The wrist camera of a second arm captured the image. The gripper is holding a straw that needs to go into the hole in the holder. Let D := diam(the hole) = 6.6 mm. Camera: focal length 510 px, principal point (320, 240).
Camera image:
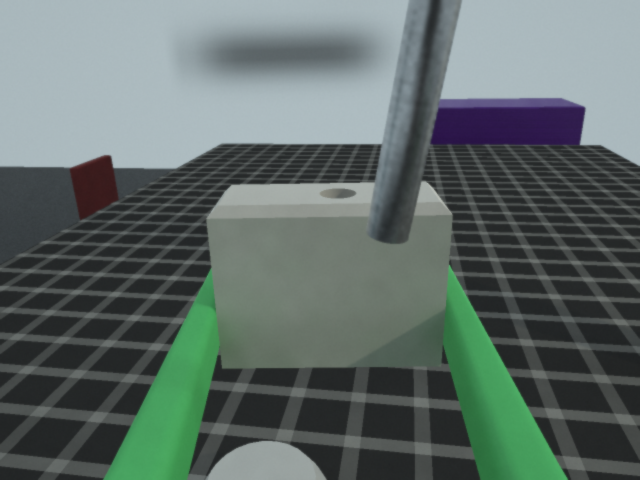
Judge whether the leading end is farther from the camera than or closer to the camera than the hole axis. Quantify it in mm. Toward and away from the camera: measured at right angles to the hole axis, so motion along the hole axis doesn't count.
27.6 mm closer

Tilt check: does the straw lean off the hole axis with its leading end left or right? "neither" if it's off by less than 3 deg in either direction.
Left

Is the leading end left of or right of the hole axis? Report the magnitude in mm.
7.2 mm right

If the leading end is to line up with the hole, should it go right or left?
Left

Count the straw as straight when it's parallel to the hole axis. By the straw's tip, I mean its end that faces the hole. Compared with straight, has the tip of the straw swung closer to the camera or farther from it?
farther

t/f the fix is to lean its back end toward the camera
false

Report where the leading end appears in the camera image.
(387, 234)

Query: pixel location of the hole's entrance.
(337, 193)

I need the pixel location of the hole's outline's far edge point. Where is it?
(338, 188)

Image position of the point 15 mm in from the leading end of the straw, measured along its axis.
(412, 113)

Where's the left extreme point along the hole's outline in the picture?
(319, 193)

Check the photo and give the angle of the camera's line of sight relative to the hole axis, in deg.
74

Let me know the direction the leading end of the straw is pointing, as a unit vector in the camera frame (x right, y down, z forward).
[-0.13, 0.90, 0.41]

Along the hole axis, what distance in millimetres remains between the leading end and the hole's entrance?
2.5 mm

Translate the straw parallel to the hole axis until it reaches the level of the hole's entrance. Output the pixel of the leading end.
(386, 253)
